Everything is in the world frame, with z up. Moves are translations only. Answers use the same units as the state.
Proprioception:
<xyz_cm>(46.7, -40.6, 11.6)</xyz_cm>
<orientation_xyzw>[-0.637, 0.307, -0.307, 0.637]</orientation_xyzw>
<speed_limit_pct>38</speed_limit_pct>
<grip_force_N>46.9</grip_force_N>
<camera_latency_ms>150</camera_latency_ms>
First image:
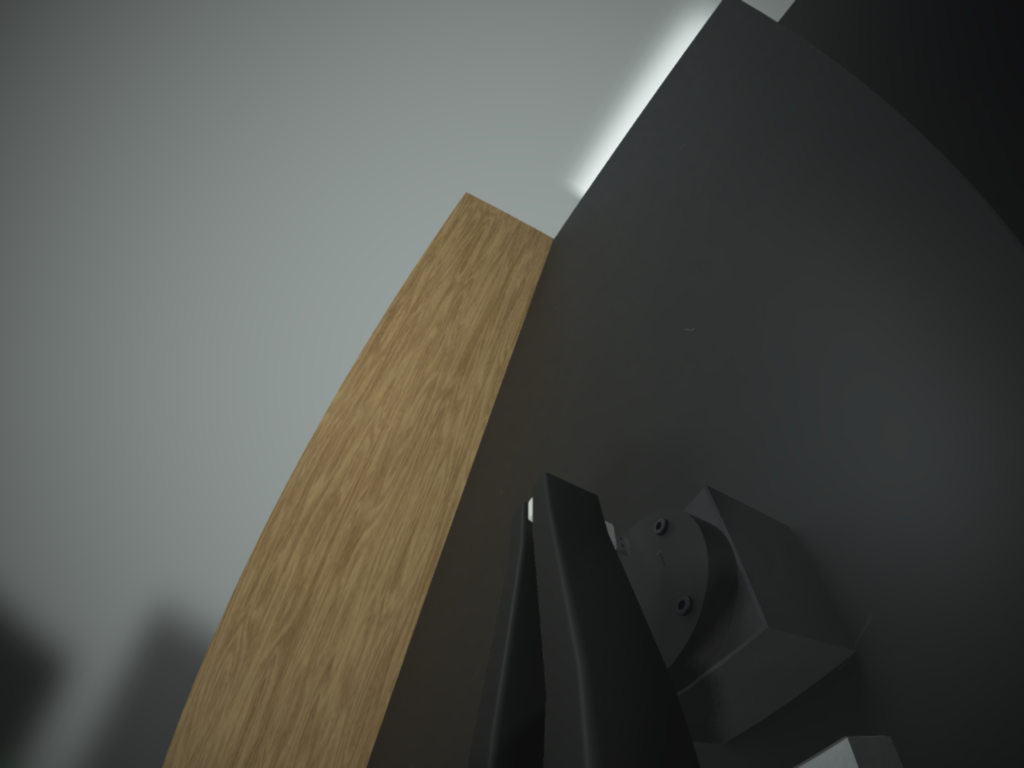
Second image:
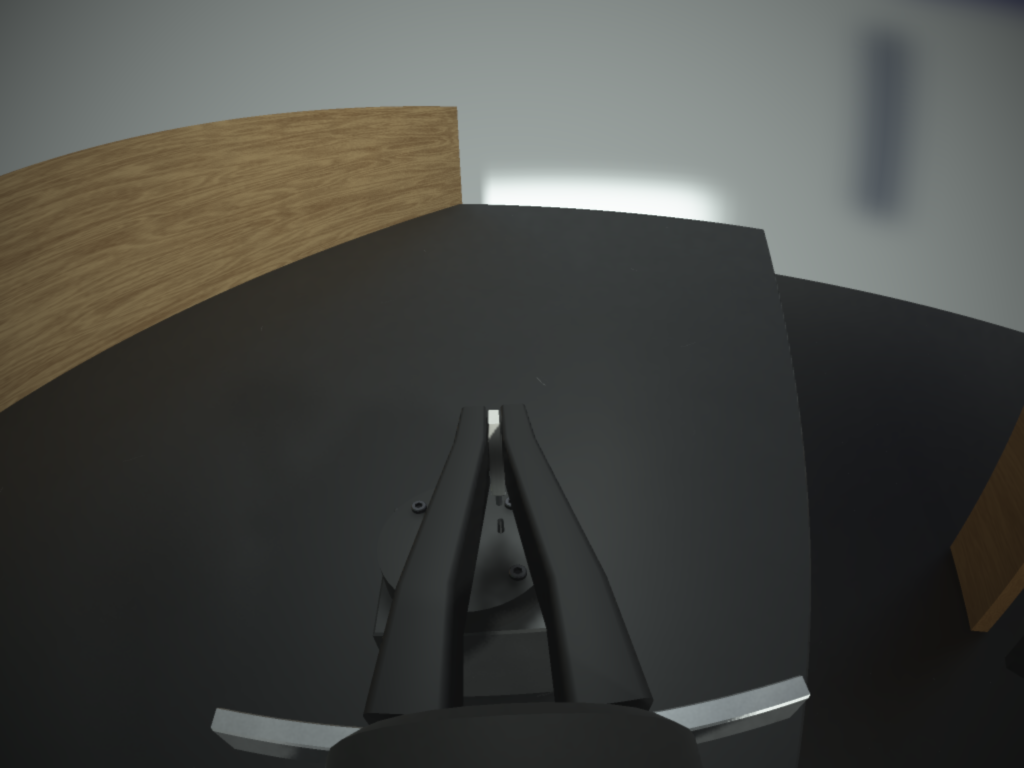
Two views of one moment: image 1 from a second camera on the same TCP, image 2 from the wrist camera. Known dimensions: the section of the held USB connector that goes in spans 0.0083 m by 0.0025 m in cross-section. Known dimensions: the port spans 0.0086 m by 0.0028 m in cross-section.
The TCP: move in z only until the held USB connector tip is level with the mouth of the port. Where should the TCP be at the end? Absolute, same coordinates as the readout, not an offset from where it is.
(46.7, -40.6, 10.1)
